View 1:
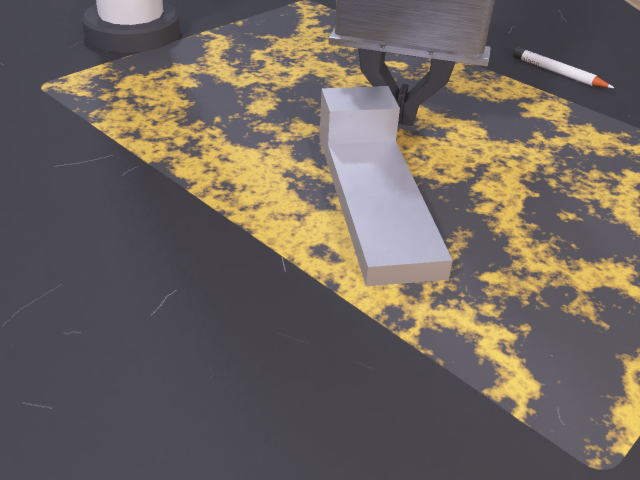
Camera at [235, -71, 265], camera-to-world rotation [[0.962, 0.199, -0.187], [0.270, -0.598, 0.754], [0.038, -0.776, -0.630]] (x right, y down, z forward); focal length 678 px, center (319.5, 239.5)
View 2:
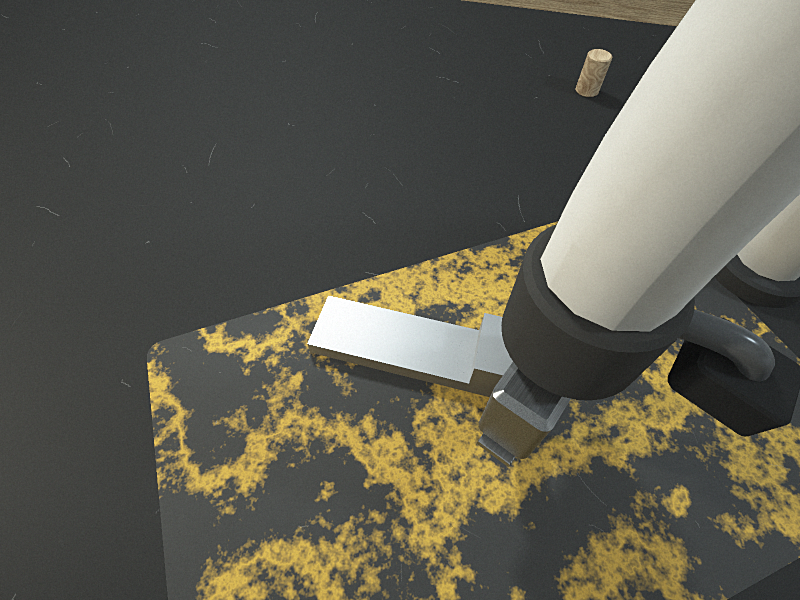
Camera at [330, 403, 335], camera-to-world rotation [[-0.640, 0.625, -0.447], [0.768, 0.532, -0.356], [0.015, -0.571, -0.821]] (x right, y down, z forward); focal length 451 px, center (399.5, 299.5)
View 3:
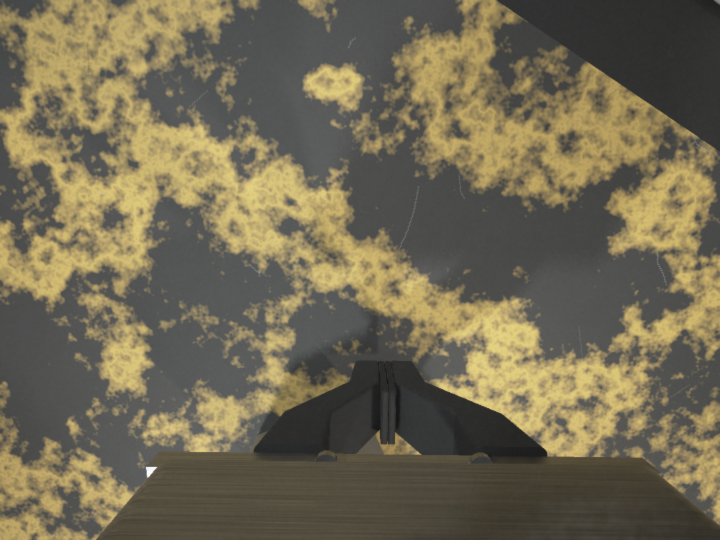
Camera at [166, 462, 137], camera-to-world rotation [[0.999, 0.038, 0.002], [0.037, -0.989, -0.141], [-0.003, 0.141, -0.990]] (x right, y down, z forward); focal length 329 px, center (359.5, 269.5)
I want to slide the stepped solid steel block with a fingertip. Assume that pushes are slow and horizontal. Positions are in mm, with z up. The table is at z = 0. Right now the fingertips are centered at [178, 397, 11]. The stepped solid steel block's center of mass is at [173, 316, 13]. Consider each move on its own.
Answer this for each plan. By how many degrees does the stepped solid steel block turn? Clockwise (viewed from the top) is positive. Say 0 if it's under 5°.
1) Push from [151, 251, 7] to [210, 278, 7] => -36
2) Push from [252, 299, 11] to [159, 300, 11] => 41
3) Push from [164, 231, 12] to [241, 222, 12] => -22
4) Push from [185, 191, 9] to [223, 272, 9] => -26
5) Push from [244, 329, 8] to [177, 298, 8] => 32
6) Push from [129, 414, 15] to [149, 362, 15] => 0
